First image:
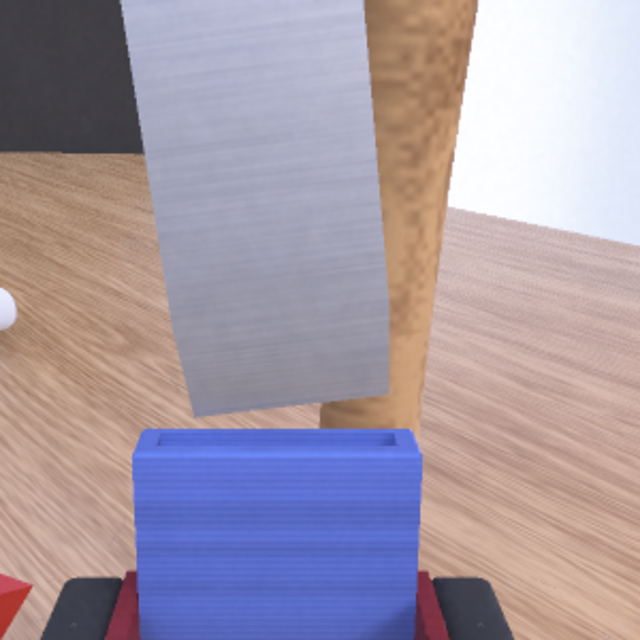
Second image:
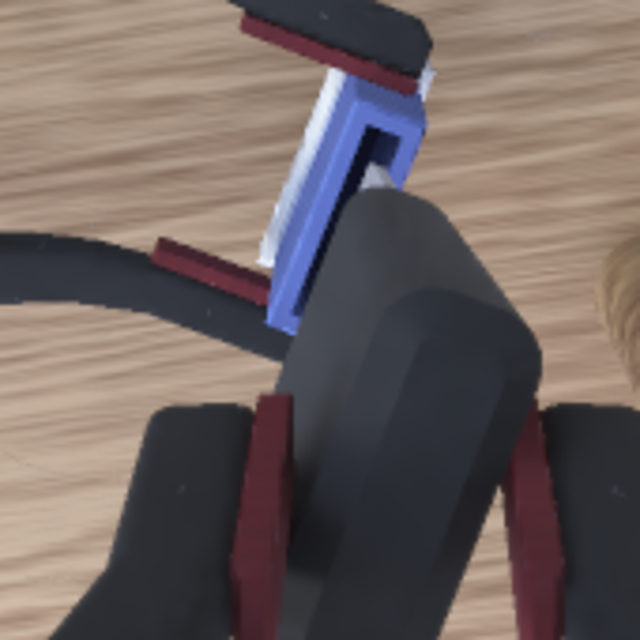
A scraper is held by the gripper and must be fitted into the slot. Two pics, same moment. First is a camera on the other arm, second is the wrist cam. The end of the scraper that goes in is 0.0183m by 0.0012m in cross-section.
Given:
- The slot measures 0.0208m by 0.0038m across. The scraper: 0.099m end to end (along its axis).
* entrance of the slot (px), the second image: (345, 227)
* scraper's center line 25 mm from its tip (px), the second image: (350, 283)
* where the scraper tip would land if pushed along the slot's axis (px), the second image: (341, 238)
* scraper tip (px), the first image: (291, 405)
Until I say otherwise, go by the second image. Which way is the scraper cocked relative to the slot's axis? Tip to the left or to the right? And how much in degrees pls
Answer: 2 degrees left
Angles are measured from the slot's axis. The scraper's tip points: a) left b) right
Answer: a
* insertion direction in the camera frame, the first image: [0.00, 0.94, 0.35]
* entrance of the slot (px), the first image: (277, 439)
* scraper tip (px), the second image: (341, 245)
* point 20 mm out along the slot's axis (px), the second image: (346, 279)
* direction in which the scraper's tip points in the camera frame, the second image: [-0.03, -0.12, 0.99]
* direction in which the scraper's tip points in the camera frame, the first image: [0.12, 0.92, 0.36]
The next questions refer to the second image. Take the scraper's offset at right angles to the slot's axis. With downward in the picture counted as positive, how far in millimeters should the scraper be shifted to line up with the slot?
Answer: -1.1 mm
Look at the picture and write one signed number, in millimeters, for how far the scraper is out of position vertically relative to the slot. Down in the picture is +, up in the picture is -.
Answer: +1.1 mm
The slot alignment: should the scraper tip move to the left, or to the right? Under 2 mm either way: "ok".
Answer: ok
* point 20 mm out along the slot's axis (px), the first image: (277, 204)
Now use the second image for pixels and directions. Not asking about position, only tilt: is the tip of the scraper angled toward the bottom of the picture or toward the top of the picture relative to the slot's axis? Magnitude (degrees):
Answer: 7 degrees down
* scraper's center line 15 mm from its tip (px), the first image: (270, 229)
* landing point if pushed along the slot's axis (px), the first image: (291, 439)
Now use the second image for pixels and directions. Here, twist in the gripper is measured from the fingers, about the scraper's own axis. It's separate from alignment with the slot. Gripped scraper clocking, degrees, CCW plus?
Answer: -21°
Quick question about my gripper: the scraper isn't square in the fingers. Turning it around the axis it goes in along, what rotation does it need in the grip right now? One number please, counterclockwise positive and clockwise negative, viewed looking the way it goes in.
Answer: 21°
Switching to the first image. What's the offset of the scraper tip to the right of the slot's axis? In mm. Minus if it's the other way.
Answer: +1.2
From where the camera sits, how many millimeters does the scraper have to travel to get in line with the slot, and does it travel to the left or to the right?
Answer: 1.2 mm, to the left
